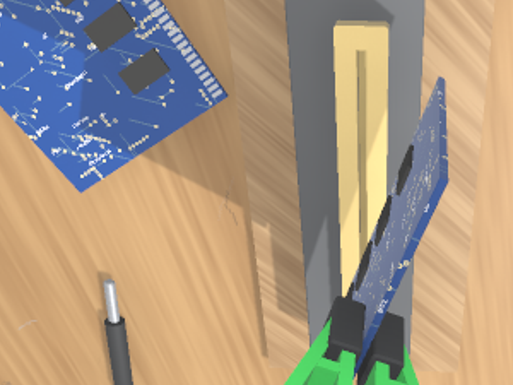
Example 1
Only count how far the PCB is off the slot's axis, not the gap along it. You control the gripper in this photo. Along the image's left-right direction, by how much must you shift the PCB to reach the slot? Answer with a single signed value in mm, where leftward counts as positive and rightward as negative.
+5 mm
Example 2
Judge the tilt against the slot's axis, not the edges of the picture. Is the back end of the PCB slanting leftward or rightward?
It slants leftward.
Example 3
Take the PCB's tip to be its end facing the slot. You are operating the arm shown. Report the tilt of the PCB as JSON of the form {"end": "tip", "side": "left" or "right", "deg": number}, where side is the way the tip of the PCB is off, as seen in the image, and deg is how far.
{"end": "tip", "side": "right", "deg": 2}
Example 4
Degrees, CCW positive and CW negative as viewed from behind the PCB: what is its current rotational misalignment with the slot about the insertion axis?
-21°
